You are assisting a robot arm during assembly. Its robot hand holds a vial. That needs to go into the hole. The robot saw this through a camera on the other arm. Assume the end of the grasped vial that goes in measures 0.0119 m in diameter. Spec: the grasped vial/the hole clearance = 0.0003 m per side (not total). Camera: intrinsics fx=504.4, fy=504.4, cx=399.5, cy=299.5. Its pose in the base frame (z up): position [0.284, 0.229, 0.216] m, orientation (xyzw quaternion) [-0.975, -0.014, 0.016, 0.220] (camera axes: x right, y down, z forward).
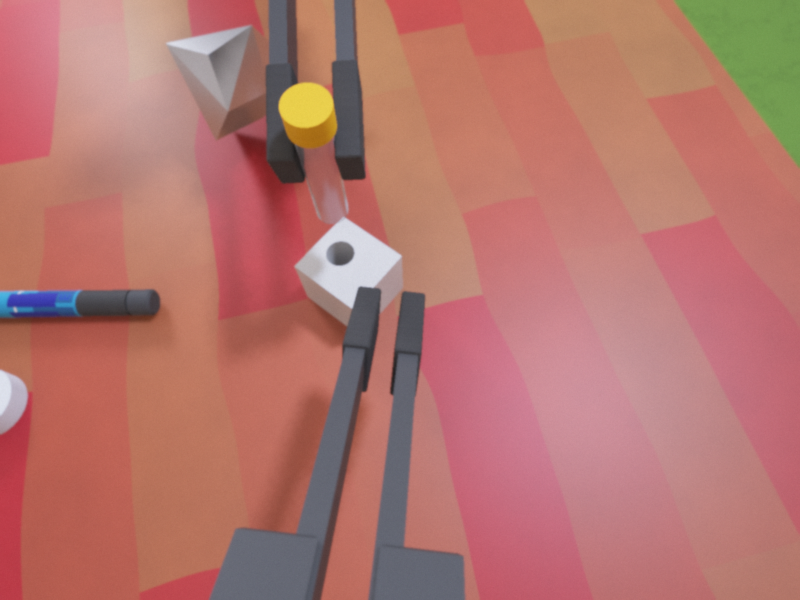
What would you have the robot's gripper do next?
Swing the vial's tail end 7.4 degrees away from the viewer, pivoting on its bottom. Shift the vial 1.2 mm to the left. Then slide it straight in.

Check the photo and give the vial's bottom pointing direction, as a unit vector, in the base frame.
[-0.04, 0.12, -0.99]

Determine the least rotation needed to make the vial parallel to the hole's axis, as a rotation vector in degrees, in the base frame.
[-7, -2, 0]

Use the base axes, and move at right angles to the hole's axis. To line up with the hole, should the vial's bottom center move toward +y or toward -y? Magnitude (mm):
-y, 0.4 mm
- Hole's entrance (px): (340, 253)
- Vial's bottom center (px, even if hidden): (332, 211)
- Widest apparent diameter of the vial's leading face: 29 px
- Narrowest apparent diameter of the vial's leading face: 25 px
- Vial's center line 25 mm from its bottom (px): (323, 174)
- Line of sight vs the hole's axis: 31.7 degrees
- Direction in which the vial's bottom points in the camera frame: [-0.01, 0.31, 0.95]
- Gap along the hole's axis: 30.4 mm
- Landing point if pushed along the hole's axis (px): (343, 252)
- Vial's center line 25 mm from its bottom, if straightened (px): (321, 166)
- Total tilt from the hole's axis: 7.4 degrees
